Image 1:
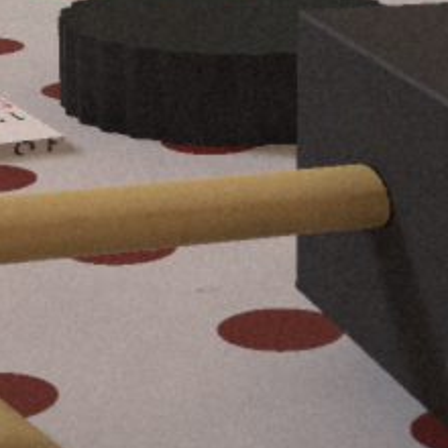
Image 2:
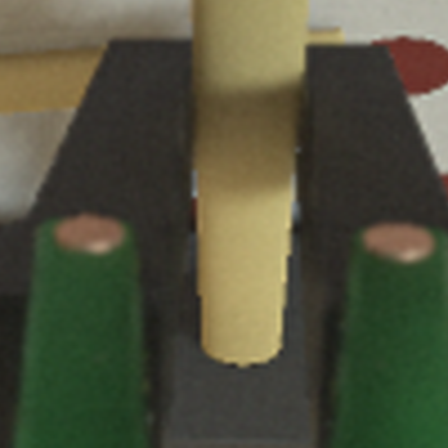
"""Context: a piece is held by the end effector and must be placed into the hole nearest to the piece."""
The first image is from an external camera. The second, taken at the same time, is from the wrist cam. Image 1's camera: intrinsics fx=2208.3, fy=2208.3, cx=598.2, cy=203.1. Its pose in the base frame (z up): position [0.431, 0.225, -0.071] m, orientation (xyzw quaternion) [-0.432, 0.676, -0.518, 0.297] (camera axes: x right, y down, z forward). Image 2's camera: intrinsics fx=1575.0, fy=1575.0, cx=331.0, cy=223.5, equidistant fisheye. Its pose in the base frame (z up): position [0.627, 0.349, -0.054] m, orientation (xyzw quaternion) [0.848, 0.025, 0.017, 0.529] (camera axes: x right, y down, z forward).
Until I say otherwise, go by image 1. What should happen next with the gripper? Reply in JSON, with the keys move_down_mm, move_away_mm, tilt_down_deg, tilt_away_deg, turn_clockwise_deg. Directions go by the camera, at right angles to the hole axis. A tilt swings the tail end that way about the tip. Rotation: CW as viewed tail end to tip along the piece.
{"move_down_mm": 0.1, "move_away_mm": 0.0, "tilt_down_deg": 0, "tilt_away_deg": 0, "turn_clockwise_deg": 0}
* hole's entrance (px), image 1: (373, 196)
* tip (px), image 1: (371, 195)
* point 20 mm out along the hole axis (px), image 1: (176, 214)
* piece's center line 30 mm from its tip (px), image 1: (69, 223)
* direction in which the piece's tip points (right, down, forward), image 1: [0.89, -0.09, 0.44]
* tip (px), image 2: (241, 345)
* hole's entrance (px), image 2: (241, 345)
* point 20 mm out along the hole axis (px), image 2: (242, 286)
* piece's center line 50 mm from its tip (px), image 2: (245, 175)
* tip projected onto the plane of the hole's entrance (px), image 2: (241, 346)
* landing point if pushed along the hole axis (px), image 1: (373, 194)

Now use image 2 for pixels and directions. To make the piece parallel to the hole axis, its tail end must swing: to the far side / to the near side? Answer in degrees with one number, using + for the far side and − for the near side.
0

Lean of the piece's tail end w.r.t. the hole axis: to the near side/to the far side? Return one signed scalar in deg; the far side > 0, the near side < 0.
0
